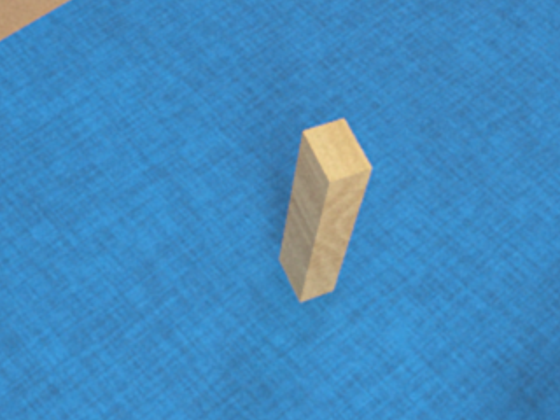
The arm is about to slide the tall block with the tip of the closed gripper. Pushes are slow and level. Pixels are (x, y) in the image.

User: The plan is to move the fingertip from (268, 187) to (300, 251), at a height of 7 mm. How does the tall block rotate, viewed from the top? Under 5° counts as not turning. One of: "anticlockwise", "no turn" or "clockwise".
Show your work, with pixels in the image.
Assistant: In the image, it goes mostly down.
The center of mass is at (319, 219). Projected to the push's height, it's at (307, 266).
The push's line passes through the center of mass.
Pushing down, through the center of mass, slides it with almost no turn.
Answer: no turn
